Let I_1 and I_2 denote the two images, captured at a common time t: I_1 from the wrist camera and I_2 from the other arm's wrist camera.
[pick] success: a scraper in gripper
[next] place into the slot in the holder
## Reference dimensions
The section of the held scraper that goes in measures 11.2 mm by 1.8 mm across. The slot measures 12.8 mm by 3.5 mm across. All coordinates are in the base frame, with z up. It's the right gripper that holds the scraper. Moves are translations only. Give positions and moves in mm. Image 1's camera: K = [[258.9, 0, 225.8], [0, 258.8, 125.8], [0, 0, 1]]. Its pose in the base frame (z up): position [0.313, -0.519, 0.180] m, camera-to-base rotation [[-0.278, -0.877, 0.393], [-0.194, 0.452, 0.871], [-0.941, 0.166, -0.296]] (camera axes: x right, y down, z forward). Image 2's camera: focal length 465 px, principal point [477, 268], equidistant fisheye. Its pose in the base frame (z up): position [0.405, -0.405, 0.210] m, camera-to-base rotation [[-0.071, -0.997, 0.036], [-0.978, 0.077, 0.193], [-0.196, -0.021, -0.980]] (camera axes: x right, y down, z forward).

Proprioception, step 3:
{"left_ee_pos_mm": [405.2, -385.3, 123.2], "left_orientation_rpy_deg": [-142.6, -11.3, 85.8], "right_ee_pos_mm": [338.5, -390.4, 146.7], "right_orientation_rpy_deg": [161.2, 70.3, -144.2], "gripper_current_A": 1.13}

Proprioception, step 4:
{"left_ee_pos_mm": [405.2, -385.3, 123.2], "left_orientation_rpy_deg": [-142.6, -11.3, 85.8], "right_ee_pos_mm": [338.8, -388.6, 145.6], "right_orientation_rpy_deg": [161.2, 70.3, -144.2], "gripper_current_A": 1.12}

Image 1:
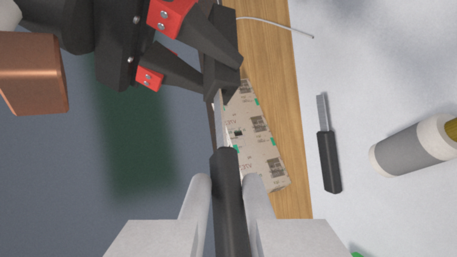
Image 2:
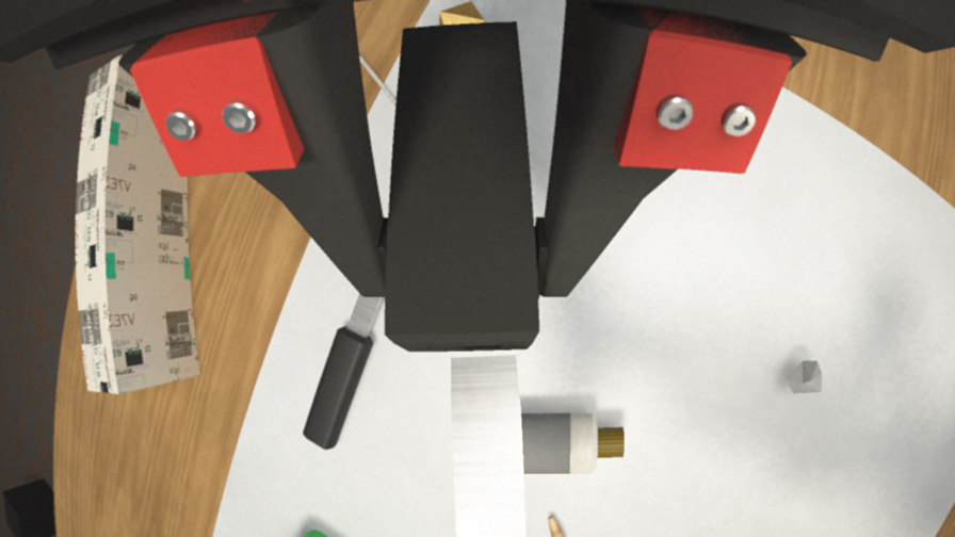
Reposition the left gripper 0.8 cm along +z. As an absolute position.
[405.2, -385.3, 131.2]

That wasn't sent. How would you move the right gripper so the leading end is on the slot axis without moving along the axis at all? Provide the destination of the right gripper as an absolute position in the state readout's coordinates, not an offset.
[338.0, -384.6, 142.4]

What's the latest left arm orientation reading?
[-142.6, -11.3, 85.8]

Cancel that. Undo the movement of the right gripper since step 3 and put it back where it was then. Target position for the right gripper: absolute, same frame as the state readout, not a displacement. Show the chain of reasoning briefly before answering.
Now at [338.8, -388.6, 145.6]
Move by [-0.3, -1.8, 1.1]
x: 338.8 - 0.3 = 338.5
y: -388.6 - 1.8 = -390.4
z: 145.6 + 1.1 = 146.7
Answer: [338.5, -390.4, 146.7]
